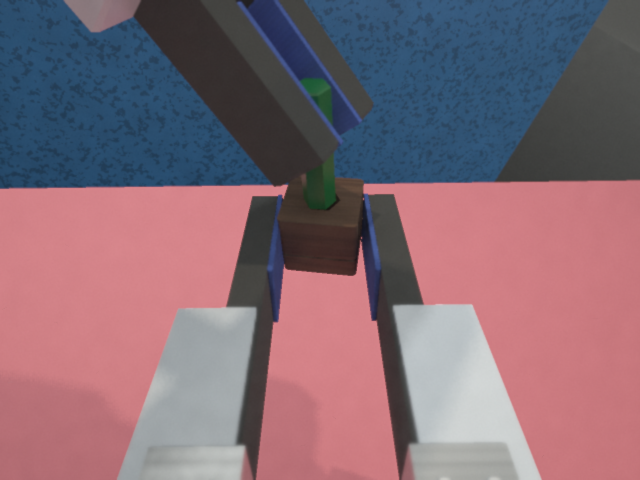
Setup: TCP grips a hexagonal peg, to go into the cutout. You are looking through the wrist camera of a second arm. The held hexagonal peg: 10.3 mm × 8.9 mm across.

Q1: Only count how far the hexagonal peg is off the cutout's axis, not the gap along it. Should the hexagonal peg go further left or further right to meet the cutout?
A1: right
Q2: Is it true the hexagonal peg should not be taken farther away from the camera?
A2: No
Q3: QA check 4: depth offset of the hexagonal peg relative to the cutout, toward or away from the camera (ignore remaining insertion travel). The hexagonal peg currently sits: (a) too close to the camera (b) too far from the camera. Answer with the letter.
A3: a
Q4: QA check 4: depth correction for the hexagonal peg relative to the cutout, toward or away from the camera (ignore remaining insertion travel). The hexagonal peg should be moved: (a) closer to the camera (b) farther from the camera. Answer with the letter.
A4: b
